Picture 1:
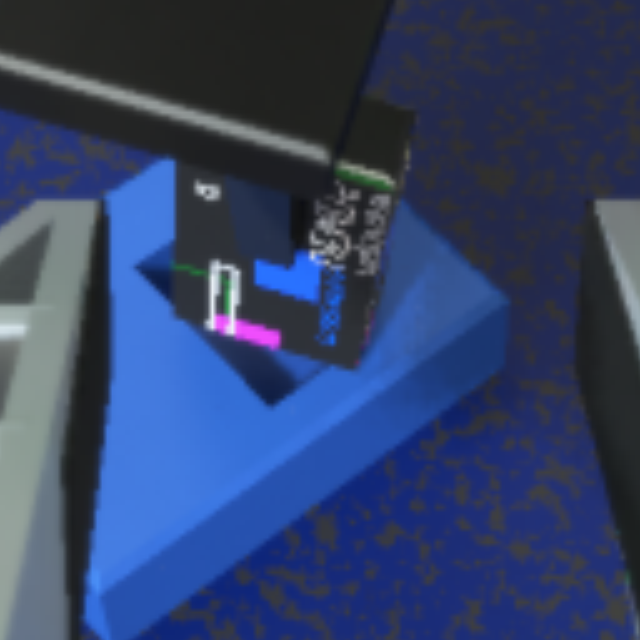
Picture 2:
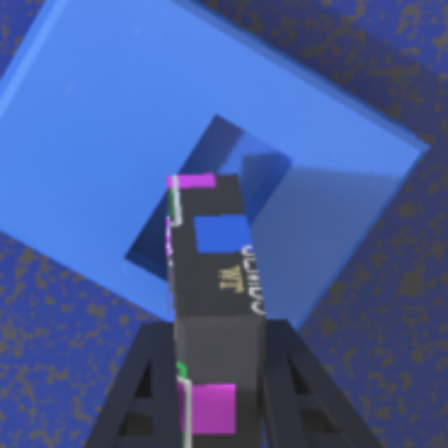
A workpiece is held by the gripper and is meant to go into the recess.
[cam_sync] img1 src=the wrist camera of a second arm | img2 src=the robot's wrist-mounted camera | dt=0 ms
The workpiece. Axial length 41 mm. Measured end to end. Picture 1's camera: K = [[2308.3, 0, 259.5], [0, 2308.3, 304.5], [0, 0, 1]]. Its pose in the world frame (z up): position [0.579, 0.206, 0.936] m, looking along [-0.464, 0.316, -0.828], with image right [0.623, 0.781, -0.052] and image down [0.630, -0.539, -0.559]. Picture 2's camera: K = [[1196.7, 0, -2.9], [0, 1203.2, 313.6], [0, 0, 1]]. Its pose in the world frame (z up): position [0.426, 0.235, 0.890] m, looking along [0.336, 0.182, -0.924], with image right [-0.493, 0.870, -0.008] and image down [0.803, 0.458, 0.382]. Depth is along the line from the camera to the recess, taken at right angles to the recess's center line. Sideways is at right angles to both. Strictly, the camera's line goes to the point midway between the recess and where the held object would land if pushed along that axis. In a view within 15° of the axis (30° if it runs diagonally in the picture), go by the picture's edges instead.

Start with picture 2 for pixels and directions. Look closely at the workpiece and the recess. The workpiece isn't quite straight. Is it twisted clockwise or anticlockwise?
anticlockwise
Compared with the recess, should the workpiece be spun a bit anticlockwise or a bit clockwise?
clockwise
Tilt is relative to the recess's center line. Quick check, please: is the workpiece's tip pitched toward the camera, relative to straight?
Yes
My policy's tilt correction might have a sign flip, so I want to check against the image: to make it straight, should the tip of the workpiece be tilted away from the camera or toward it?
The tip should be tilted away from the camera.
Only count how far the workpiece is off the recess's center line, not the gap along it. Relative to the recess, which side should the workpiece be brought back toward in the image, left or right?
Right
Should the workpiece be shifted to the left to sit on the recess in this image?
No
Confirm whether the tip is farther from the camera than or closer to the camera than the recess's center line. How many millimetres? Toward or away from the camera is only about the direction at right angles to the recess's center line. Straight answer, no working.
3.0 mm farther
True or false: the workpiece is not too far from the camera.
False
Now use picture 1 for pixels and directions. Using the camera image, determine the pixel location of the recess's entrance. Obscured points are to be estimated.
[248, 302]
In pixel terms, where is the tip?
[276, 310]
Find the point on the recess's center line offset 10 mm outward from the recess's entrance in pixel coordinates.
[243, 251]
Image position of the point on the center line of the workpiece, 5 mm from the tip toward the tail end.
[279, 289]
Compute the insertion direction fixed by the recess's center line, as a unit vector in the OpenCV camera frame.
[0.05, 0.56, 0.83]
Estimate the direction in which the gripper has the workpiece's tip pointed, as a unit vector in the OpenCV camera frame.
[-0.04, 0.45, 0.89]
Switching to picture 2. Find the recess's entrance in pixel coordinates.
[207, 210]
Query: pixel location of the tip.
[201, 239]
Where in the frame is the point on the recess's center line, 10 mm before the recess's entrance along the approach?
[218, 231]
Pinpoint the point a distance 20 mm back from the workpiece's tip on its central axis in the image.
[209, 307]
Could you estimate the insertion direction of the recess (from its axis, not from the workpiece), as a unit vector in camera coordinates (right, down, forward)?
[0.01, -0.38, 0.92]
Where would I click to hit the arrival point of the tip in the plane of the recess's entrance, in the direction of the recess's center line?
[199, 235]
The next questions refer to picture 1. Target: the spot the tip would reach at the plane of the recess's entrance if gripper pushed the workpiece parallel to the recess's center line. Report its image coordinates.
[277, 318]
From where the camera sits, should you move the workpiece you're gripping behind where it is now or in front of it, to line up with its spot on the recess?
Behind
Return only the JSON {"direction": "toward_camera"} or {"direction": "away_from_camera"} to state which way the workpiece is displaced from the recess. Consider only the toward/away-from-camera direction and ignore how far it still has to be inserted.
{"direction": "toward_camera"}
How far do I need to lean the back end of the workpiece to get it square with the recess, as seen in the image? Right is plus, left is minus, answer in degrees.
-5°
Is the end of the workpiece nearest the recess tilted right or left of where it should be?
left
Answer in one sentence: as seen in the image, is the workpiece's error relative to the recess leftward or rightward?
Its error is rightward.
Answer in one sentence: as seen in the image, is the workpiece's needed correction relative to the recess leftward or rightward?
Its needed correction is leftward.
